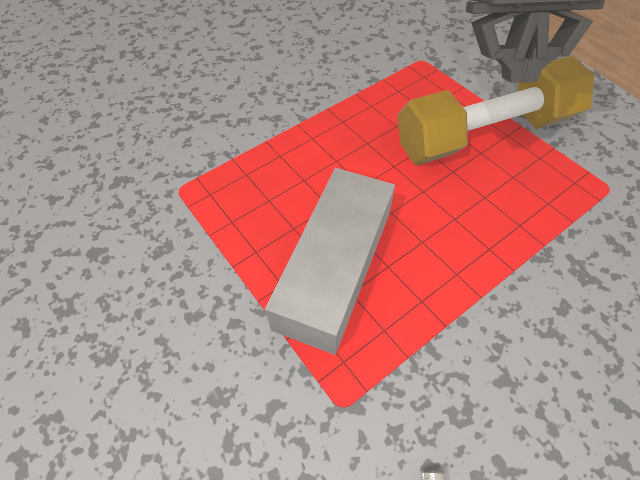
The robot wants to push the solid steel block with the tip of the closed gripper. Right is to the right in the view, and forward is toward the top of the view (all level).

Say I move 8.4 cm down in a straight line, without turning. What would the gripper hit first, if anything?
Nothing
